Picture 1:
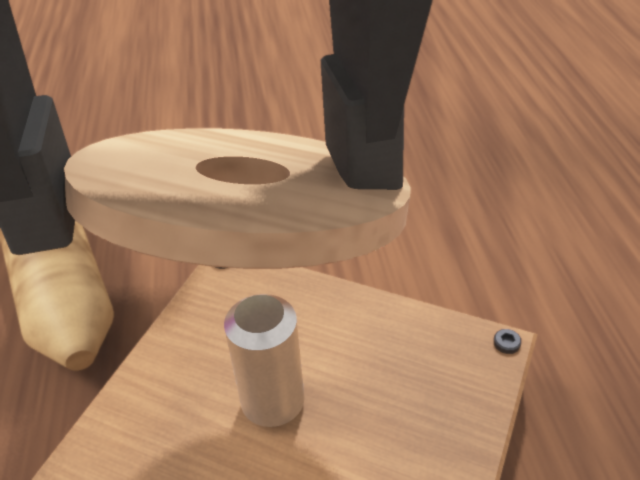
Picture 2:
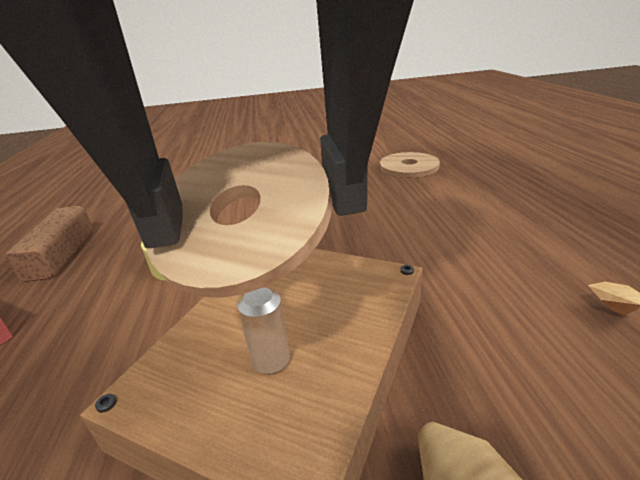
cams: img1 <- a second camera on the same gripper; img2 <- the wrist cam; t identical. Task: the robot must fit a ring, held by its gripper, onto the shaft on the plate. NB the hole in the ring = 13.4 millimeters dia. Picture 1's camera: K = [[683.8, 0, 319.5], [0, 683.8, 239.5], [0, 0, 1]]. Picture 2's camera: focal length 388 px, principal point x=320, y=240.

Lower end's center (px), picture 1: x=241, y=199
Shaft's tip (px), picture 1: x=259, y=313
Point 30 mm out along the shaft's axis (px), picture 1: x=237, y=174
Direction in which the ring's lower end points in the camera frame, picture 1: [-0.10, 0.92, 0.38]
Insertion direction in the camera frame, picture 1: [0.04, 0.73, 0.68]
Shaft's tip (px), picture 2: x=258, y=296
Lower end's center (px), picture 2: x=241, y=216
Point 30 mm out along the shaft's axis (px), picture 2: x=239, y=203
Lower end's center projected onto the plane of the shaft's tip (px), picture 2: x=257, y=294
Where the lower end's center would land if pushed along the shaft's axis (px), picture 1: x=259, y=316

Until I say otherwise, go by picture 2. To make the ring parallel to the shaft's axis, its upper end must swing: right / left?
Right

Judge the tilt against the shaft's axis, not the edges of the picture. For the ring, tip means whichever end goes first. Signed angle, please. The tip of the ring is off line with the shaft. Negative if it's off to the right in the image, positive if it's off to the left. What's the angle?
-13°

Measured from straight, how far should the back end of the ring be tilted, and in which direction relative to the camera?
18°, away from the camera

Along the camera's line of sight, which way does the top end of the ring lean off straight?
Toward the camera

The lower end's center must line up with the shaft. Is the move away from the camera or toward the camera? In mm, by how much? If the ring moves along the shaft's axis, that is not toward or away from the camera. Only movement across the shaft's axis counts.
Toward, 0.8 mm

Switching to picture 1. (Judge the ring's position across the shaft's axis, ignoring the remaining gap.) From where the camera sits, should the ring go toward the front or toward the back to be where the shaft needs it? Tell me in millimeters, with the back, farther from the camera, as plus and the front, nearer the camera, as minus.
+0.7 mm

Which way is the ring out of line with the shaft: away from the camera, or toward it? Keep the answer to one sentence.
It is out of line toward the camera.
